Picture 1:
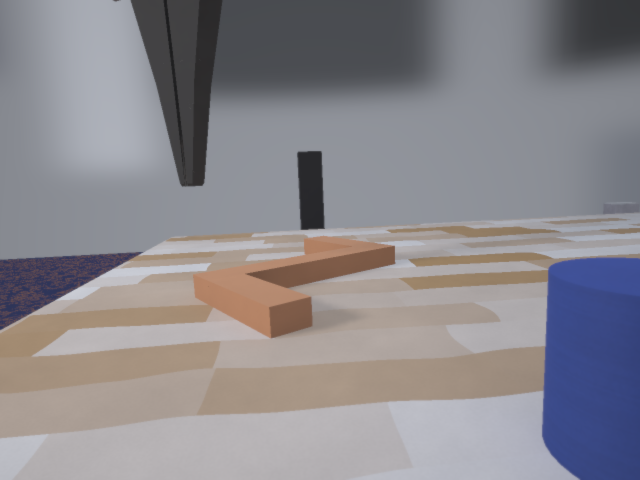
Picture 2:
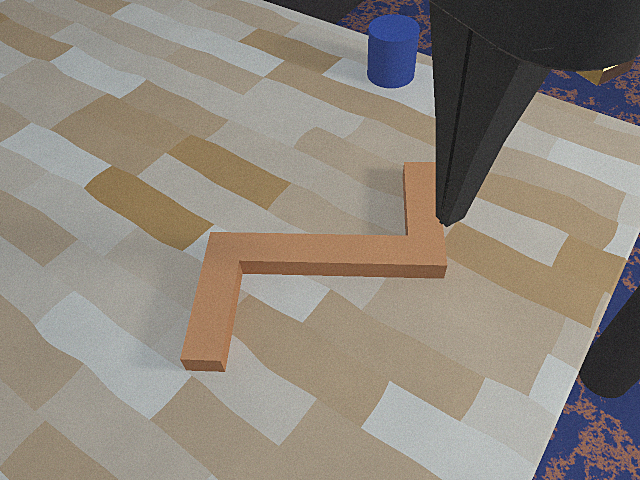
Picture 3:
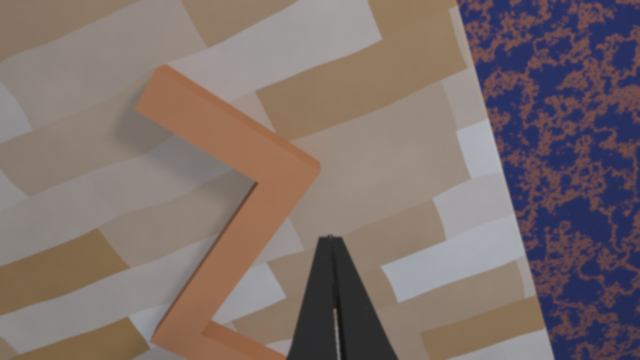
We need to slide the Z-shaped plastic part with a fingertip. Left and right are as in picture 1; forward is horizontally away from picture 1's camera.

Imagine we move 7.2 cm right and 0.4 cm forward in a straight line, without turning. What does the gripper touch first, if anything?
Nothing
